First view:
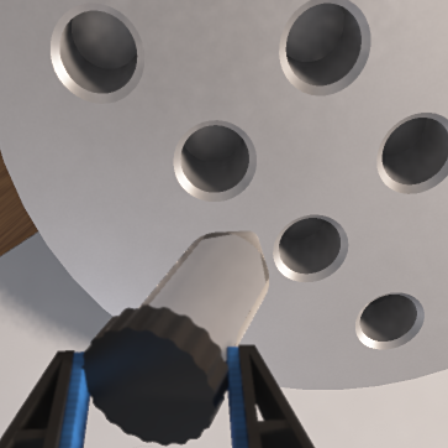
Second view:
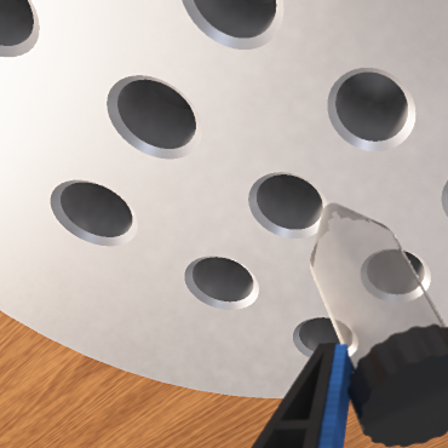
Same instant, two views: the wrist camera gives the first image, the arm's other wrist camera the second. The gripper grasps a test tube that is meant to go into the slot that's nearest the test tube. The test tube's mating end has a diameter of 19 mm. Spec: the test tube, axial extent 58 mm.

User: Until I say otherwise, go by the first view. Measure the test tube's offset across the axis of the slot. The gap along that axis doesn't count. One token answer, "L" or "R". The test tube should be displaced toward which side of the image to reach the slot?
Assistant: L
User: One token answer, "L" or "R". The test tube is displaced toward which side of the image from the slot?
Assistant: R
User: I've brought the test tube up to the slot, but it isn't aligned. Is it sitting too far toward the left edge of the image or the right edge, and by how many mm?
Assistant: The right edge, 5.8 mm
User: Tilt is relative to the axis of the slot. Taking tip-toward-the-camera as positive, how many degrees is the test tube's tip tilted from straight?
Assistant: -5 degrees
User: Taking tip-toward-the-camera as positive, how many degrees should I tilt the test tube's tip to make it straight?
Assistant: 5 degrees
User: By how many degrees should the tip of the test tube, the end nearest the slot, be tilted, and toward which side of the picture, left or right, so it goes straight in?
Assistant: 21° to the left
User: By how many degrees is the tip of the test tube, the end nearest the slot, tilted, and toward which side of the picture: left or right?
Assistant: 21° to the right
